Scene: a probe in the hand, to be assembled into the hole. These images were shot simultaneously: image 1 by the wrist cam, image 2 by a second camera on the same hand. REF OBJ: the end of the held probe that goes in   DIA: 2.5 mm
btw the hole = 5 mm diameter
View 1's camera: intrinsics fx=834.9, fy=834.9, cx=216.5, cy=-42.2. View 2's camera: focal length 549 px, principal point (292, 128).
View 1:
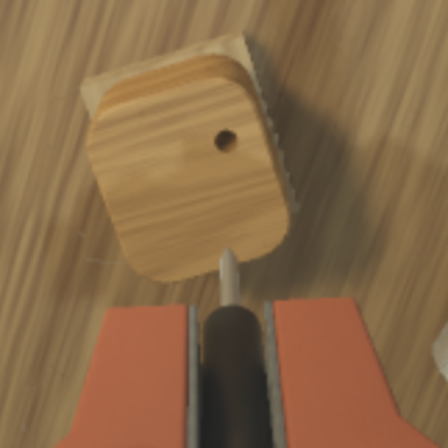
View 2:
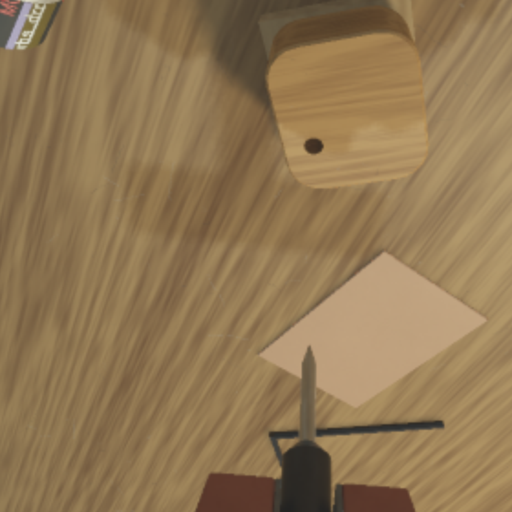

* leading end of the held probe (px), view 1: (228, 247)
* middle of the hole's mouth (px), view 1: (226, 141)
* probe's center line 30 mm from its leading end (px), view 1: (234, 393)
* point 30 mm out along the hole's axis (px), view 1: (229, 210)
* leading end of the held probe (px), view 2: (309, 345)
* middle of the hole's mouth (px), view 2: (313, 146)
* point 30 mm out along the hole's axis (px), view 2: (311, 223)
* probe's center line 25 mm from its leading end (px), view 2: (305, 500)
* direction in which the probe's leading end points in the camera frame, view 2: [0.05, -0.51, 0.86]
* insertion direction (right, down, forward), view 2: [0.05, -0.51, 0.86]
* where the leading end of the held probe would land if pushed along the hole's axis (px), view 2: (313, 168)
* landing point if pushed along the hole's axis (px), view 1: (222, 109)

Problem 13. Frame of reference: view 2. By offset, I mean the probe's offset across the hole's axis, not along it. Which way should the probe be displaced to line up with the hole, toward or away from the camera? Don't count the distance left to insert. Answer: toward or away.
toward

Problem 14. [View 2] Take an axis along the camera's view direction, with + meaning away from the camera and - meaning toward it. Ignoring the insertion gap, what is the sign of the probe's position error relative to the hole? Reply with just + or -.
+

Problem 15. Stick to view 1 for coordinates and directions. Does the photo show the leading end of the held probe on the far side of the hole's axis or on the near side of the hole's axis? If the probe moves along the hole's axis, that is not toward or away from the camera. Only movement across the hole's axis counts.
near side
